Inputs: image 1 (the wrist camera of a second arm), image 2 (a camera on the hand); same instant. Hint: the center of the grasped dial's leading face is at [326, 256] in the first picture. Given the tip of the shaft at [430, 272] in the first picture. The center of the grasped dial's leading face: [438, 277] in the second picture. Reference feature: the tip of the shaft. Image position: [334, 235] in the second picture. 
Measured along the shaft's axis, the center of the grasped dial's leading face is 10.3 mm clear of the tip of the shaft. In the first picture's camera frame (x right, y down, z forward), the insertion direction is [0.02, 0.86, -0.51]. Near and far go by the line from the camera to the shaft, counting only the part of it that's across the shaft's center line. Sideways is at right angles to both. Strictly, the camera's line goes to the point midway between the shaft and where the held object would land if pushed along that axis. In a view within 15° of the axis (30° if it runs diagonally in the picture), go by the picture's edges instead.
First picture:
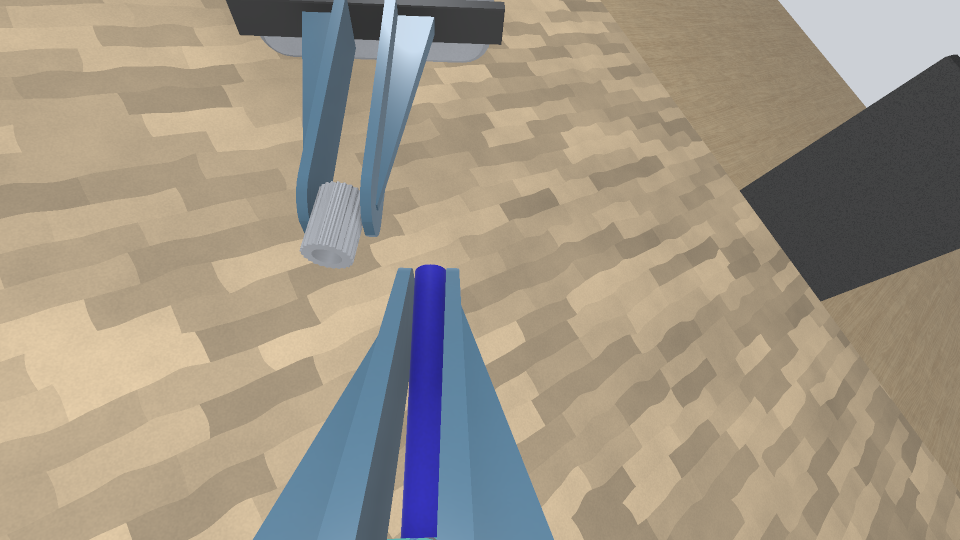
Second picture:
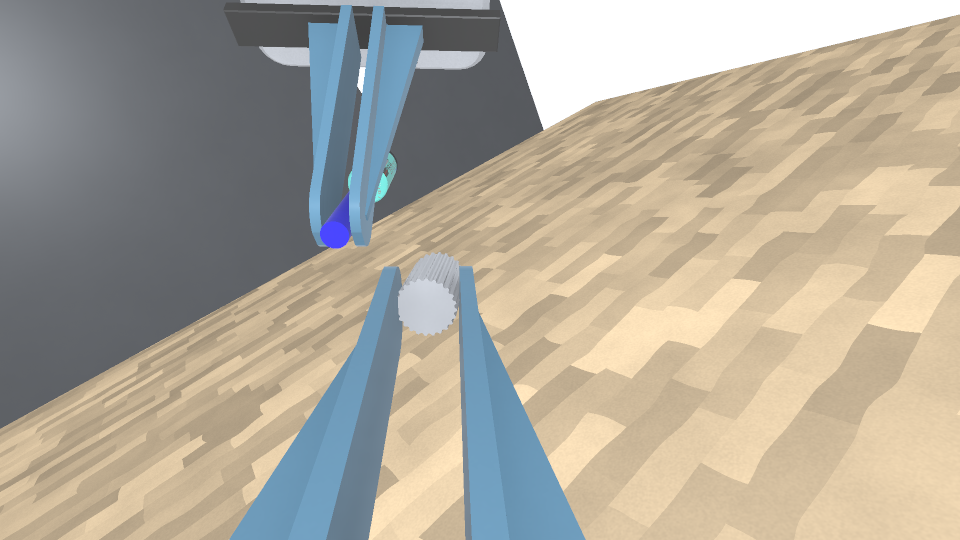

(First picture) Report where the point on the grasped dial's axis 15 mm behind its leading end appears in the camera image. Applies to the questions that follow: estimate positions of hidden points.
[339, 213]

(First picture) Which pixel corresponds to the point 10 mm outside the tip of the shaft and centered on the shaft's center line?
[432, 241]

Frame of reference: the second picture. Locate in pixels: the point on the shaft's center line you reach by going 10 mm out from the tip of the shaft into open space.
[326, 247]

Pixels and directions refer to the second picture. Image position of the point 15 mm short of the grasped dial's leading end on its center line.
[430, 297]

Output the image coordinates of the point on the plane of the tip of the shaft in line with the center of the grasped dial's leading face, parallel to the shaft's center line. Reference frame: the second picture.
[439, 263]

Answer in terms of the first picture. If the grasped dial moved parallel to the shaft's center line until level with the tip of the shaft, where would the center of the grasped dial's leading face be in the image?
[321, 288]

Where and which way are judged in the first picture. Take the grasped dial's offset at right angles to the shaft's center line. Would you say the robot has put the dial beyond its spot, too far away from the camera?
Yes

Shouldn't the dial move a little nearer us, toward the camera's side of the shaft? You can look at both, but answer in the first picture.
Yes

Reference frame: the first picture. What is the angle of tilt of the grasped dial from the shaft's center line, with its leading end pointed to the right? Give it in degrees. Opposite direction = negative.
-6

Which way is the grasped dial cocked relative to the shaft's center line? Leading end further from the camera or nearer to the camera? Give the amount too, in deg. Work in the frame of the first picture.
6 degrees further

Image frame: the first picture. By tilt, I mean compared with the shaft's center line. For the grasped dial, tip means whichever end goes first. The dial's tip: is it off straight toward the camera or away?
Away, by 6°.
